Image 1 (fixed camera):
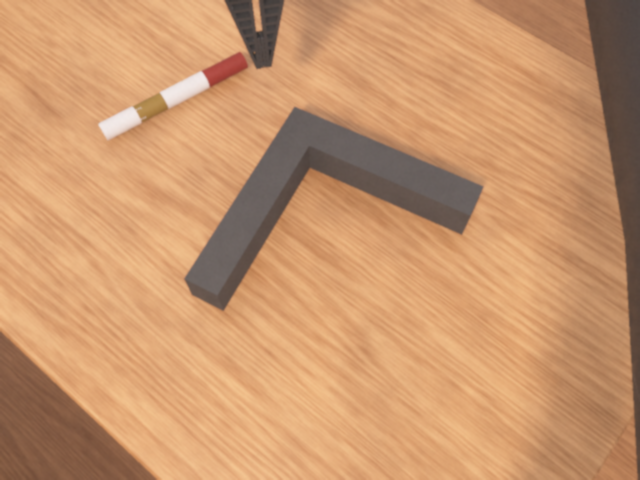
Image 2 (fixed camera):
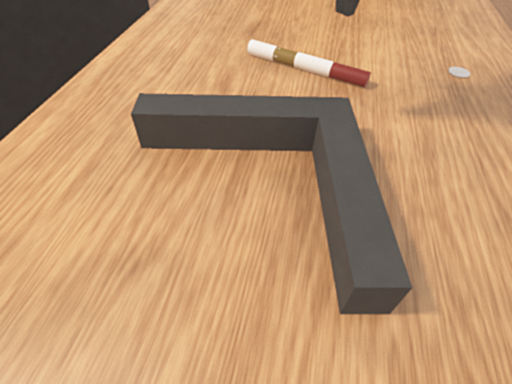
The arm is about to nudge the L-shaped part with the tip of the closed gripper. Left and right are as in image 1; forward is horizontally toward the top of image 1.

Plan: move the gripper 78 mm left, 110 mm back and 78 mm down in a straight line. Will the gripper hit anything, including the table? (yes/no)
no
